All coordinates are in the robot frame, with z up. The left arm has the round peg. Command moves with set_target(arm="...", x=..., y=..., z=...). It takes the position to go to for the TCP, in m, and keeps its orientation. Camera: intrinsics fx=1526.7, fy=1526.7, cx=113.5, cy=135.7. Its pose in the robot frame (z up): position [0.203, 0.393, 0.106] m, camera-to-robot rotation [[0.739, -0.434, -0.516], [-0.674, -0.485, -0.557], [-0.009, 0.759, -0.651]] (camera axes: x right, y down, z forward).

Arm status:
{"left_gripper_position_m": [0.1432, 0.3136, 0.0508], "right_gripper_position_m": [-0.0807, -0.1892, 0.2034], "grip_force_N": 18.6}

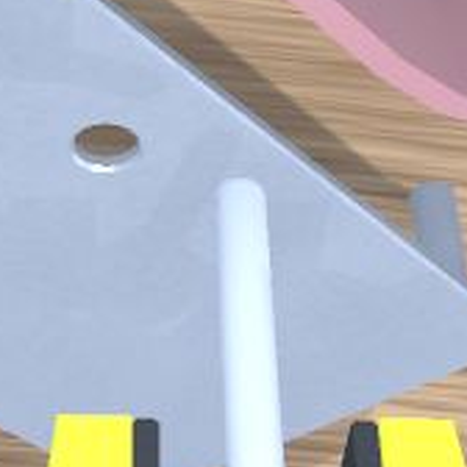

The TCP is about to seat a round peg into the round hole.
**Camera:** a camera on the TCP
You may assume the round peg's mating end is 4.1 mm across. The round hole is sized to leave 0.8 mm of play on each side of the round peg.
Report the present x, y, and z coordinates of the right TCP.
[-0.0807, -0.1892, 0.2034]

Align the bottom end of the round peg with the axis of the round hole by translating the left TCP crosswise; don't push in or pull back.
set_target(arm="left", x=0.1314, y=0.3170, z=0.0508)

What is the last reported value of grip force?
18.6 N

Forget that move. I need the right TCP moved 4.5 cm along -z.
set_target(arm="right", x=-0.0807, y=-0.1892, z=0.1584)
